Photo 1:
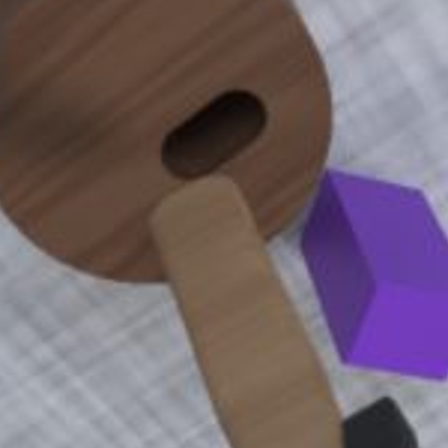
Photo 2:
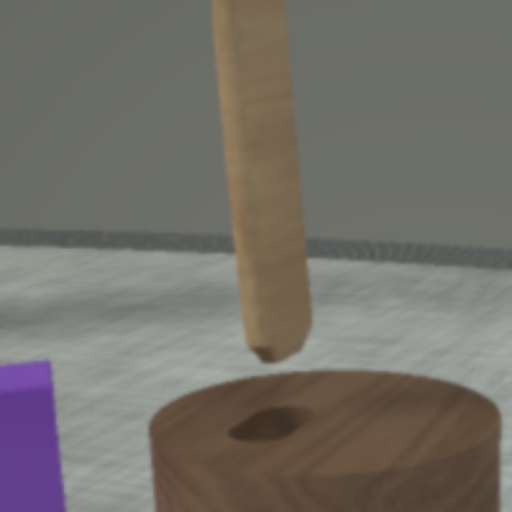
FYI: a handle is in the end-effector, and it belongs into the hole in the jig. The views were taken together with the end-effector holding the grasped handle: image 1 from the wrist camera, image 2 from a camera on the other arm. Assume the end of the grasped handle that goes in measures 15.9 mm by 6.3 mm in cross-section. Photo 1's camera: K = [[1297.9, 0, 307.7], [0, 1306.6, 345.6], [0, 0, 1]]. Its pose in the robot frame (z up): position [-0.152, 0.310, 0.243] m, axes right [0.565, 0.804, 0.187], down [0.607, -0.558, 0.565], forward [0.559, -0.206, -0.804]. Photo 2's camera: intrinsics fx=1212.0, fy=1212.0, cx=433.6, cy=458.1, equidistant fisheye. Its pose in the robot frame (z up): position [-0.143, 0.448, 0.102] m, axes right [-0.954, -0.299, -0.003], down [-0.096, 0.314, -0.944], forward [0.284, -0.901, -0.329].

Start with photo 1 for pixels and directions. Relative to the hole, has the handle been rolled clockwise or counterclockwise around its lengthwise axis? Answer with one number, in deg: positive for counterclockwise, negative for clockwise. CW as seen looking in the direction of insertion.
-9.6
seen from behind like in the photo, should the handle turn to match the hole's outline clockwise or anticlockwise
anticlockwise
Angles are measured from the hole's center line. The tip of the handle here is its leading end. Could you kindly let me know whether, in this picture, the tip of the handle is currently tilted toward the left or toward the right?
The tip is tilted toward the left.
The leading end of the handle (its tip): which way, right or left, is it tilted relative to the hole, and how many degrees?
Left, 4.6°
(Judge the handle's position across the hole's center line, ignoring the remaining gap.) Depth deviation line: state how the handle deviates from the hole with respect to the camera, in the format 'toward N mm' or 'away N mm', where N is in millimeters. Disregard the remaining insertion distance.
away 5 mm
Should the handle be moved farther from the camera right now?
No
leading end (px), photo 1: [188, 196]
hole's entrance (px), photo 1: [213, 135]
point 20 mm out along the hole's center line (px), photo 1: [230, 191]
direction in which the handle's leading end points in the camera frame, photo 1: [-0.27, -0.55, 0.79]
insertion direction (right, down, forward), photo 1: [-0.19, -0.57, 0.80]
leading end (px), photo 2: [282, 355]
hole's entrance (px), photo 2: [272, 423]
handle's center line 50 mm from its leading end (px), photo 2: [254, 65]
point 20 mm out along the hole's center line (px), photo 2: [267, 307]
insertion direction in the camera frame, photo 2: [0.00, 0.94, 0.33]
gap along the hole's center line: 10 mm
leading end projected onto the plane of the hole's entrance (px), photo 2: [284, 409]
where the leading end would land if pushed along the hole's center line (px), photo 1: [182, 169]
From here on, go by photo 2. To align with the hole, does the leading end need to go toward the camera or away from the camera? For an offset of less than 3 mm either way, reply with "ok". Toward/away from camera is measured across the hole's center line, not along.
toward
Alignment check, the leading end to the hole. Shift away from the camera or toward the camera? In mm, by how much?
toward, 8 mm
